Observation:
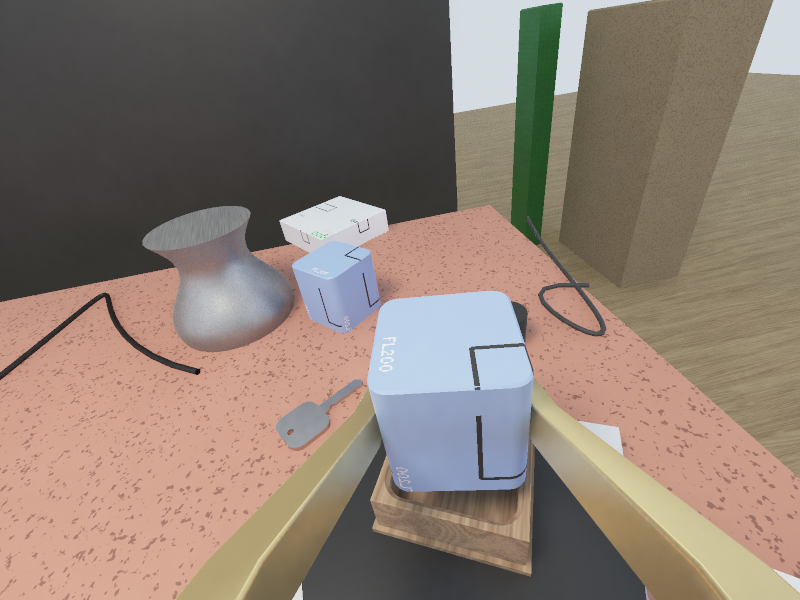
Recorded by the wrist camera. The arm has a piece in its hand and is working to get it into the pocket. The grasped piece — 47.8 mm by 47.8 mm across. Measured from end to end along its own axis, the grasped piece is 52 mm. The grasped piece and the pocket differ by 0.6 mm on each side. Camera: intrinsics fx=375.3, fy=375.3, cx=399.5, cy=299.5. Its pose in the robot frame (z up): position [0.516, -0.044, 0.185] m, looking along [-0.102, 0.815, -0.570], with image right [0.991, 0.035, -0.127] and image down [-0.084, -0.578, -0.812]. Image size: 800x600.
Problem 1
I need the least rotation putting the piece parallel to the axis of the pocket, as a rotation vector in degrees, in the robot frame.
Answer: [1, 1, 0]
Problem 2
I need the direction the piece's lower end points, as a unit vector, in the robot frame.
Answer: [0.02, -0.02, -1.00]
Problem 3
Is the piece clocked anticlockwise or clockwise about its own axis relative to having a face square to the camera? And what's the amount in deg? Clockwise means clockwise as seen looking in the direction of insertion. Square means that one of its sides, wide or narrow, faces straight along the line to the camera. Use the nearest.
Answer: Clockwise, 1°
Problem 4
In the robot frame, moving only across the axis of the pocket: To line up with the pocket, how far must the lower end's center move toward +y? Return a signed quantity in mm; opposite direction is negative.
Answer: 0
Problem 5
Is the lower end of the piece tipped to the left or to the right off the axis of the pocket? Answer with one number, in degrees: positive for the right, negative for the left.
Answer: 1
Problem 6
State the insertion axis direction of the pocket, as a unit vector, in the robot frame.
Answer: [0.00, 0.00, -1.00]
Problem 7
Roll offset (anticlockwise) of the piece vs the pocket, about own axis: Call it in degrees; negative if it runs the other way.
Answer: 14
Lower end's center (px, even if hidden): [454, 433]
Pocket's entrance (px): [458, 448]
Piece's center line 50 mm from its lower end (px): [445, 338]
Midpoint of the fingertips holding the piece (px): [450, 392]
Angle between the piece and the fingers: 67°
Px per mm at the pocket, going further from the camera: 2.2
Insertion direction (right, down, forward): [0.13, 0.81, 0.57]
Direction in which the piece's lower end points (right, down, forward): [0.14, 0.82, 0.55]
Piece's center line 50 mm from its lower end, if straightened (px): [448, 340]
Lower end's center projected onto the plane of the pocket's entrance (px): [455, 447]
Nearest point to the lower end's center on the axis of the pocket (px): [457, 434]
